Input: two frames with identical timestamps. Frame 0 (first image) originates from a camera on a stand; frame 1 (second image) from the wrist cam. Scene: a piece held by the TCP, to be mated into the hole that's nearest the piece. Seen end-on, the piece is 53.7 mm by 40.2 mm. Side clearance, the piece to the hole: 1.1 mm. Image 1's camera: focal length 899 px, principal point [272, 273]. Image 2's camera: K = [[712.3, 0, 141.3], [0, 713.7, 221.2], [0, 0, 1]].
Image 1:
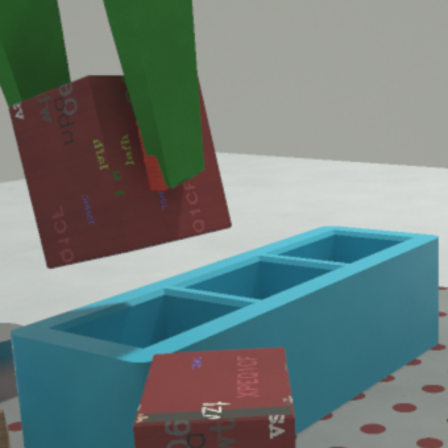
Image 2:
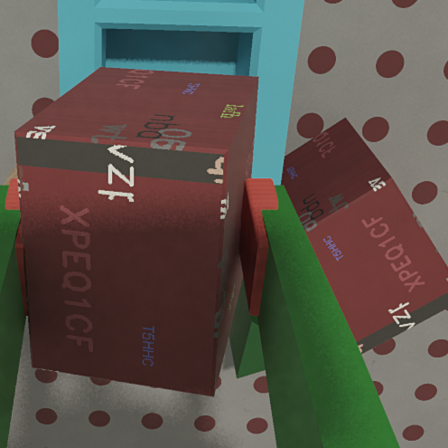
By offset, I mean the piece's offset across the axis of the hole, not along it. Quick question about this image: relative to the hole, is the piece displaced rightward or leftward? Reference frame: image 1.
It's displaced leftward.

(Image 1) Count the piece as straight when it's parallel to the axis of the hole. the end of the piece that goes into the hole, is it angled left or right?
right

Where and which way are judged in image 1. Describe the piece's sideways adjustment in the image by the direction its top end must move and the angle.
Right, 8.5°

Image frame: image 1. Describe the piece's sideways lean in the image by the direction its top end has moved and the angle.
Left, 8.5°

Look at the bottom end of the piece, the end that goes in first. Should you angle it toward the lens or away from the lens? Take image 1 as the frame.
away

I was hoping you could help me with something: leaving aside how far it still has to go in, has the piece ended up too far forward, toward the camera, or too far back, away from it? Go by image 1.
forward

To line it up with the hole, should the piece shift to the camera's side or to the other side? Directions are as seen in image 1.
the other side

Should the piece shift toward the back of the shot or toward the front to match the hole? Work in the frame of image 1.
Toward the back
